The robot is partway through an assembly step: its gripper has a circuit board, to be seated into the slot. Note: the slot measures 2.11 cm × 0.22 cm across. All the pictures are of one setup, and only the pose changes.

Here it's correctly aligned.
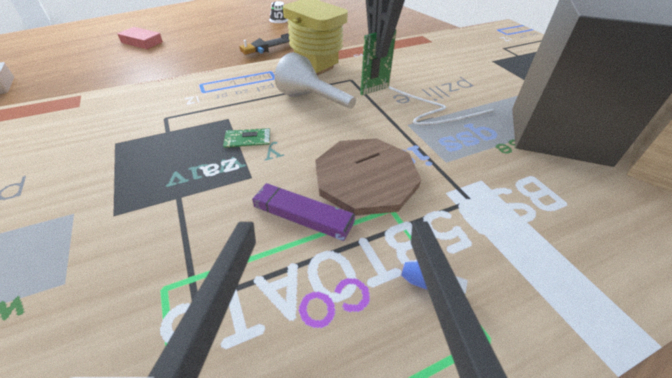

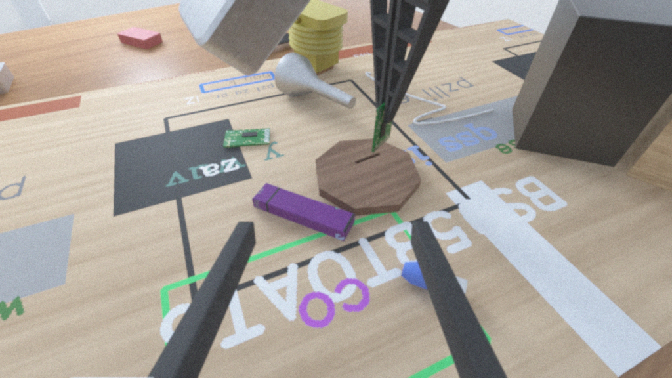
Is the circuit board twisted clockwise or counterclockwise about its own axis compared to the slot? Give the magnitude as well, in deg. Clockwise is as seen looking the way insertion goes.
Counterclockwise, 21 deg
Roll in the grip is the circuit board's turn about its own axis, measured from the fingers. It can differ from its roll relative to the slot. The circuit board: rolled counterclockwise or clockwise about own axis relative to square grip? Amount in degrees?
Counterclockwise, 21 deg
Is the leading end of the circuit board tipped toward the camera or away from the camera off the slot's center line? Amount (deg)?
Away, 3 deg
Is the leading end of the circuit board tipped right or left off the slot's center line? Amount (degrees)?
0 deg
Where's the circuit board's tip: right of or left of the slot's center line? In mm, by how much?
Right, 8 mm
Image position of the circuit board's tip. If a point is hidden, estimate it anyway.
(380, 144)
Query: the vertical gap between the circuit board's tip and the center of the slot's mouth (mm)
12 mm

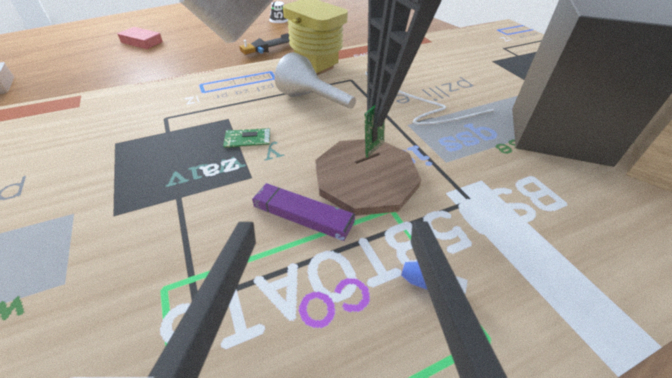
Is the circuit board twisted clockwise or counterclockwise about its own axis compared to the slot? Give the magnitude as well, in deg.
Counterclockwise, 20 deg
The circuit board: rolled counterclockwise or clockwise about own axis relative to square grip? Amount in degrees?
Counterclockwise, 26 deg
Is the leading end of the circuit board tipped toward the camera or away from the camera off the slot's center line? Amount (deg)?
Away, 1 deg
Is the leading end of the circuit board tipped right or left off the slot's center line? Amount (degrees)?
Right, 5 deg
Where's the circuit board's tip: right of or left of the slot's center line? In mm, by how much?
Right, 4 mm
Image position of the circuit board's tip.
(375, 149)
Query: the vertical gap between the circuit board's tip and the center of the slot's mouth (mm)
10 mm

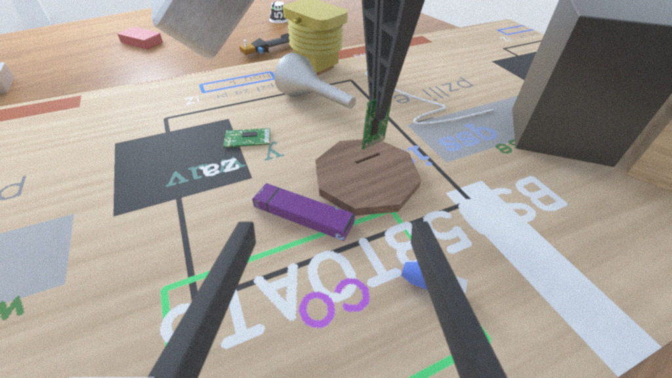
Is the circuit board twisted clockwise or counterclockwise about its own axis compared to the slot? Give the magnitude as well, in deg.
Counterclockwise, 8 deg
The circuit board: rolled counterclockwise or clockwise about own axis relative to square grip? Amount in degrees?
Counterclockwise, 17 deg
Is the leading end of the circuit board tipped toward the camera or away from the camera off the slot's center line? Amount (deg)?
Toward, 1 deg
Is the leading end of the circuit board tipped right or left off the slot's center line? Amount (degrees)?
Left, 2 deg
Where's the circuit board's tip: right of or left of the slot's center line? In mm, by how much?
Right, 3 mm
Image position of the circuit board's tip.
(373, 144)
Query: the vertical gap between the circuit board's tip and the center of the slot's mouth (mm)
16 mm

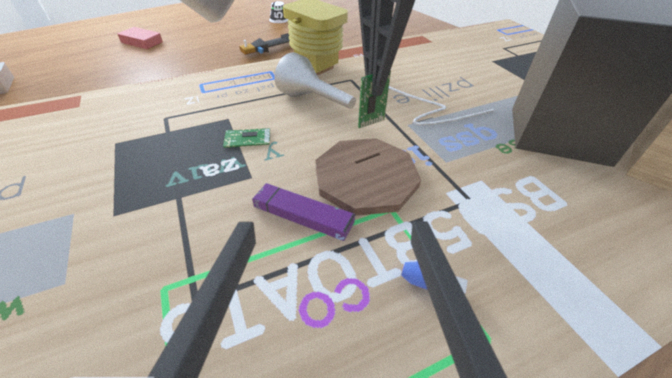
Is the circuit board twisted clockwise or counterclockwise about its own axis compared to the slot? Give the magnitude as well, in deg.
0 deg
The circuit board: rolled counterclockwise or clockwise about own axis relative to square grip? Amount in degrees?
0 deg
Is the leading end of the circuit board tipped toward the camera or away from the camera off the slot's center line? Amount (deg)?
0 deg
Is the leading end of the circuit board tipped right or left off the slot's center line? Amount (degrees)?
0 deg
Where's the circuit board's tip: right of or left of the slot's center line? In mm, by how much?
0 mm
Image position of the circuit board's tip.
(371, 123)
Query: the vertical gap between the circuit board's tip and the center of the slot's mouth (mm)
30 mm

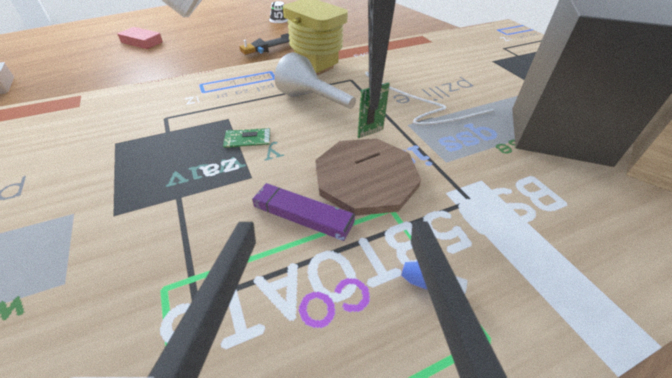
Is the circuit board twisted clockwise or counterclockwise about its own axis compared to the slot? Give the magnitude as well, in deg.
0 deg
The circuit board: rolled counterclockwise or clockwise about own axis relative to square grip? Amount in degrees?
Counterclockwise, 30 deg
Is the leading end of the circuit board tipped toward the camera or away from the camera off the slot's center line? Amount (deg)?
0 deg
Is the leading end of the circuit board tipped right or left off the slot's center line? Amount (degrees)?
0 deg
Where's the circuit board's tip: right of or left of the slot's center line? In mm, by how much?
0 mm
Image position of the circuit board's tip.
(370, 133)
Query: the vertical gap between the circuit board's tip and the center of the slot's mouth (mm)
21 mm

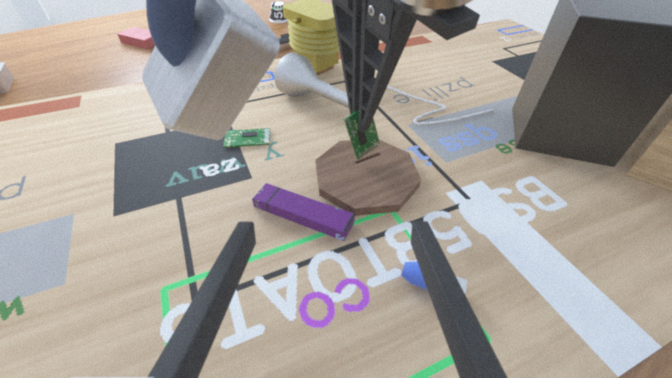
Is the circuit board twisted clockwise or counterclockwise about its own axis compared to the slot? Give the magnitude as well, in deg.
Counterclockwise, 3 deg
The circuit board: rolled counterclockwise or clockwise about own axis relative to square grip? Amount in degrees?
Counterclockwise, 3 deg
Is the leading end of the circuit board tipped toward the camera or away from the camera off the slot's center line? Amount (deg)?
Away, 4 deg
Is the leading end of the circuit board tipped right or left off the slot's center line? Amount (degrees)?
Right, 17 deg
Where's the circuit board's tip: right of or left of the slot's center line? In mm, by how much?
0 mm
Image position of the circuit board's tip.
(368, 151)
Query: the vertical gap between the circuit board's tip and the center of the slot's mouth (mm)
6 mm
